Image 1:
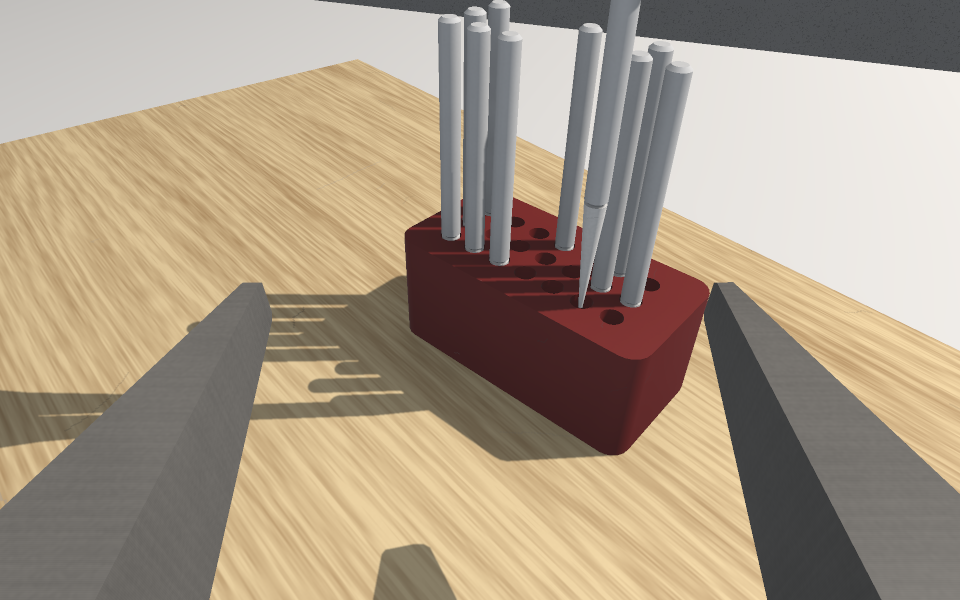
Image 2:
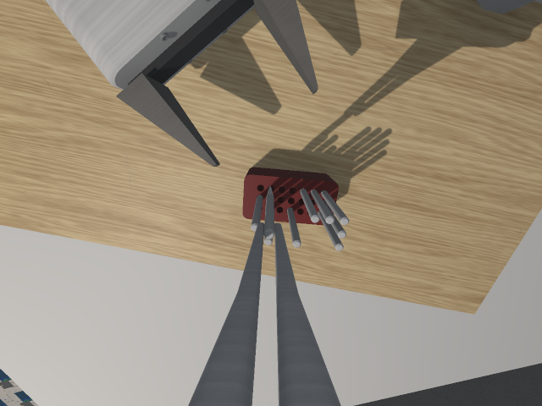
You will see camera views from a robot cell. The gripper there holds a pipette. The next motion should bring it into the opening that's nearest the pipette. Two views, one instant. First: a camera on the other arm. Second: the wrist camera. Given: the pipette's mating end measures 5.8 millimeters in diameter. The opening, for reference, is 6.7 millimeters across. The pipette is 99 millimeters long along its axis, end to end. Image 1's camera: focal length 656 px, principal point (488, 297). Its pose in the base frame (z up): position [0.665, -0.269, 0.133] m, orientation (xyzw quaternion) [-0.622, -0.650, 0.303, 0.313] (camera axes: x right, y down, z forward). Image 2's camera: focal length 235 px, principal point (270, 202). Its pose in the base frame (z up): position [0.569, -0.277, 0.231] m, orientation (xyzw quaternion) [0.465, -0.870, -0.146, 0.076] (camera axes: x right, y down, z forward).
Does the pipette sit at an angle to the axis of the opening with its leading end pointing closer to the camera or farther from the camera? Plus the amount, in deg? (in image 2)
0°
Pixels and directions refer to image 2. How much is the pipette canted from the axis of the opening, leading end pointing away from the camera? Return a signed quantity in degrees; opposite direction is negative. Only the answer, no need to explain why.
0
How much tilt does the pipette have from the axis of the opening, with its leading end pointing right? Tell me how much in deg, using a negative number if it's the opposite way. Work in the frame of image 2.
0
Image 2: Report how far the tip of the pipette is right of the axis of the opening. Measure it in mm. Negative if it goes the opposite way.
-1.0
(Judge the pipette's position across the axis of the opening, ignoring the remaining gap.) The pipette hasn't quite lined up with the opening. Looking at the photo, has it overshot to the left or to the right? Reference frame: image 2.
It has overshot to the left.
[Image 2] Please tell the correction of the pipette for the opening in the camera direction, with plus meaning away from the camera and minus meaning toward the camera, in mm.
+2.4 mm
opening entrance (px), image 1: (581, 301)
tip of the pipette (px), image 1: (580, 306)
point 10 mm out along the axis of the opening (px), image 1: (585, 272)
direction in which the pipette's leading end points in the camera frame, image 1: [-0.03, 0.78, 0.62]
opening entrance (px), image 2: (271, 189)
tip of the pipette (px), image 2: (270, 186)
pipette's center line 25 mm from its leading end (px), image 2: (270, 194)
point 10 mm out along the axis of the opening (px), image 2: (271, 192)
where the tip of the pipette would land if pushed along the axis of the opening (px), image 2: (270, 186)
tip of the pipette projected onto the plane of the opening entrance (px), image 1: (580, 307)
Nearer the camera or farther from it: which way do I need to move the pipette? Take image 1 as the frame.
Farther from it.
